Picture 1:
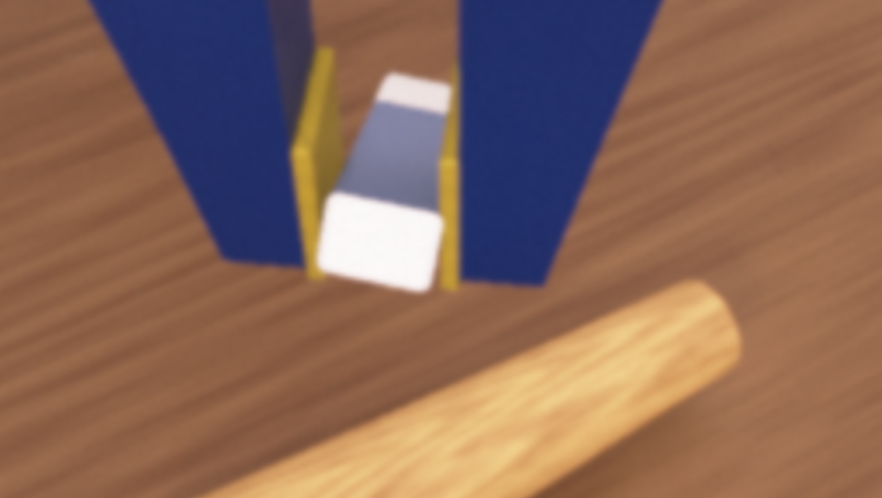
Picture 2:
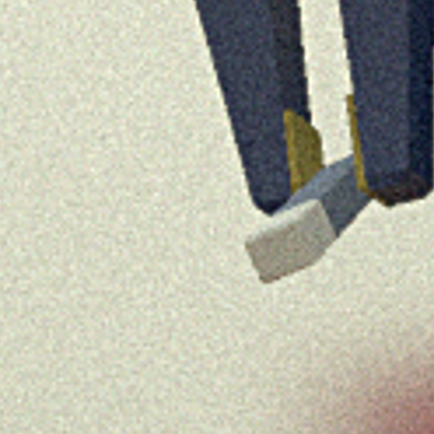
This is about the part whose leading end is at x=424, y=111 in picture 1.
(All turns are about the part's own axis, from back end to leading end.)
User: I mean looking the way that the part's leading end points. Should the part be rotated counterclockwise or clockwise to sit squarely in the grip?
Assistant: counterclockwise

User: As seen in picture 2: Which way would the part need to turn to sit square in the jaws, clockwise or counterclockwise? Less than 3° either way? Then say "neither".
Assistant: clockwise
